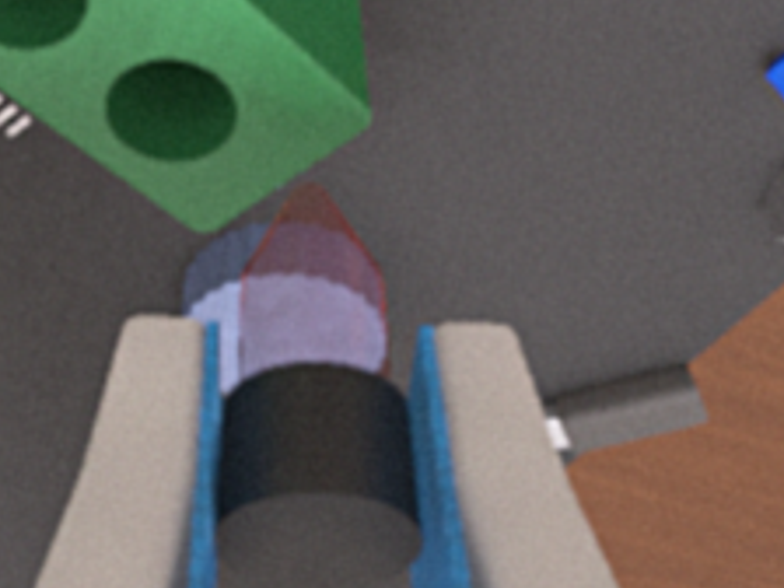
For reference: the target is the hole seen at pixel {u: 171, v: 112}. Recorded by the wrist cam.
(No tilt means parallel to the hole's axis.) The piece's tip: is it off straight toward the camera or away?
Toward, by 2°.

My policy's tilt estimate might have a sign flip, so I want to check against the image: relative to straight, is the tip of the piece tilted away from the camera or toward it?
The tip is tilted toward the camera.

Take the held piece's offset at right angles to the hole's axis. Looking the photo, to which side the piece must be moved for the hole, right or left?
Left

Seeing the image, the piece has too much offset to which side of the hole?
The right

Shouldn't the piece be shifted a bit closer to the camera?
Yes

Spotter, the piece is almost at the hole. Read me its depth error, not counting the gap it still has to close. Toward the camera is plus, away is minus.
-5.3 mm

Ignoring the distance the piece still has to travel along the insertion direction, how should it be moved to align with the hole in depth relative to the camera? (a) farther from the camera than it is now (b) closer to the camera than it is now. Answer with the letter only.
b
